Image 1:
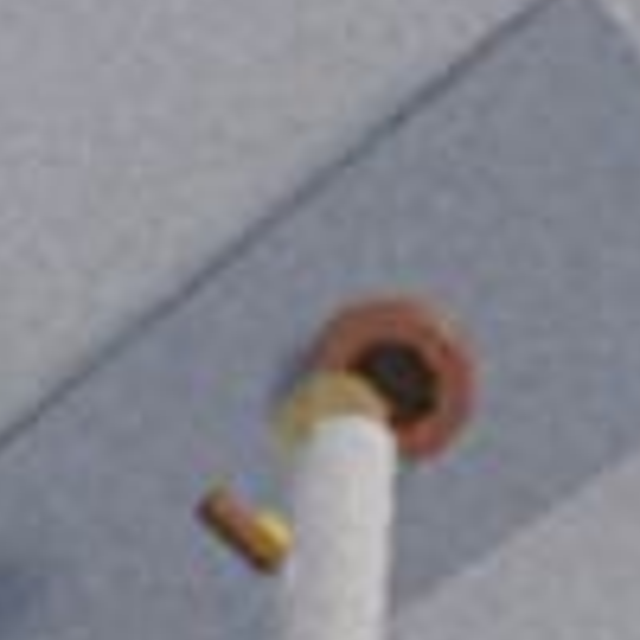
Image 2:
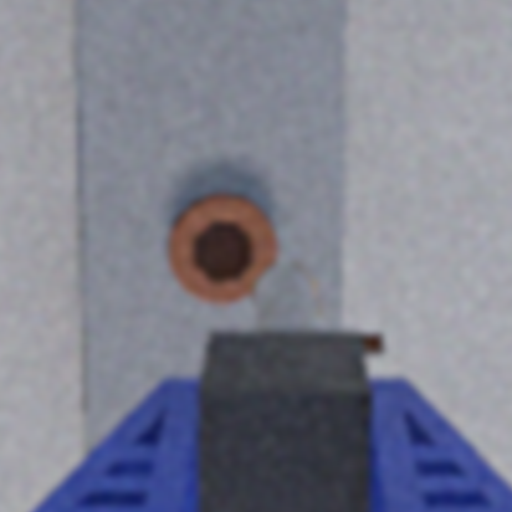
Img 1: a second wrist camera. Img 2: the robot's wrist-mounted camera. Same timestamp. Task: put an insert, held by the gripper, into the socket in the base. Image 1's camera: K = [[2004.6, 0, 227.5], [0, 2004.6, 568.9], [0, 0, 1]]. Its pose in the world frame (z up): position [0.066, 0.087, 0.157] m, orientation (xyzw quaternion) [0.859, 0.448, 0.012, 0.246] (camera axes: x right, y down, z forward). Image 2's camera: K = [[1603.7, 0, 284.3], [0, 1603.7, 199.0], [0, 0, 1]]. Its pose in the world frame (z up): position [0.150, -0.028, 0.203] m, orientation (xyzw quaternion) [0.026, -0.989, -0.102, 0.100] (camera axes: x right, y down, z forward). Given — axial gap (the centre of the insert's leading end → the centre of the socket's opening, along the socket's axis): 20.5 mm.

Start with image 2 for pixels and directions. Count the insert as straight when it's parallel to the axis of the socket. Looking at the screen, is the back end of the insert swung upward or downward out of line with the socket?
upward
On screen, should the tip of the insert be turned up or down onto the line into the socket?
up
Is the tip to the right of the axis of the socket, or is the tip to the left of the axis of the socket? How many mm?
5 mm right
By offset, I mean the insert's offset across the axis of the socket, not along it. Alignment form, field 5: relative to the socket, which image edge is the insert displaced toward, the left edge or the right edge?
Right edge
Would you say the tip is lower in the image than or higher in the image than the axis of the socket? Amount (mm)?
1 mm lower
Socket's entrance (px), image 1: (388, 388)
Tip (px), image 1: (334, 416)
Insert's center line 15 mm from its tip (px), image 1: (323, 513)
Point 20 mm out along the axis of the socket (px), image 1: (360, 467)
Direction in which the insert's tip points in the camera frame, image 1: [0.10, -0.59, 0.80]
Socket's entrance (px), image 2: (224, 251)
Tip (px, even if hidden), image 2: (284, 295)
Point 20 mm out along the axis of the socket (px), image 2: (246, 285)
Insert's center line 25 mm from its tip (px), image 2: (284, 341)
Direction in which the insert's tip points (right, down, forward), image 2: [0.00, -0.17, 0.99]
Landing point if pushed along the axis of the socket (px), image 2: (258, 259)
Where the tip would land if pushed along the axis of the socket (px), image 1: (366, 339)
